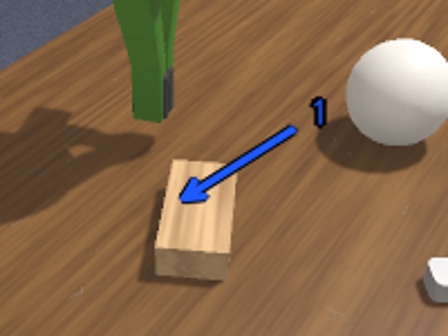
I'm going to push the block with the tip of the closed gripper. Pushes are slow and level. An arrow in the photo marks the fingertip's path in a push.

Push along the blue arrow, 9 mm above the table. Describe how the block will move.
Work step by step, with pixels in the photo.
The push goes from [292, 129] to [184, 198].
In the photo, it goes mostly left.
The center of mass is at [198, 216]. Projected to the push's height, it's at [198, 211].
The push's line passes above the center of mass.
Pushing left, above the center of mass, turns it counterclockwise.
Answer: It slides, and turns counterclockwise by about 20° (seen from above).
